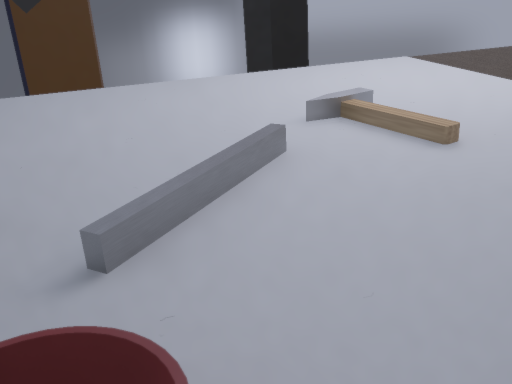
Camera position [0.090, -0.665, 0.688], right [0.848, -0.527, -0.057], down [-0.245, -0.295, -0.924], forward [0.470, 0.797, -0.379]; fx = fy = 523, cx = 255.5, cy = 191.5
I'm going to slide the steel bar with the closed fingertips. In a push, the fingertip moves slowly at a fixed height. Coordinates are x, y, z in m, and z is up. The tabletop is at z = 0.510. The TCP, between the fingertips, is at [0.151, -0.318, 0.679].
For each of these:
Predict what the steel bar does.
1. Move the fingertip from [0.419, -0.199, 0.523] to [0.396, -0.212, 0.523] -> It slides along with almost no turn.
